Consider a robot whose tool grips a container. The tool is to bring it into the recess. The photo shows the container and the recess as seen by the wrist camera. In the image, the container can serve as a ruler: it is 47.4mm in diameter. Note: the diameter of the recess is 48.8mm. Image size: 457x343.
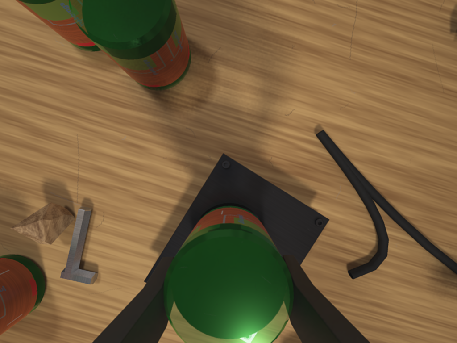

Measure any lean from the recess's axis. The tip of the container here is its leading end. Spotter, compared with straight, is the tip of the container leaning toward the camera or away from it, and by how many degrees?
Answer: Away from the camera, 2°

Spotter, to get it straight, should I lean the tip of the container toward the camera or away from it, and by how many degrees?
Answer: Toward the camera, 2°
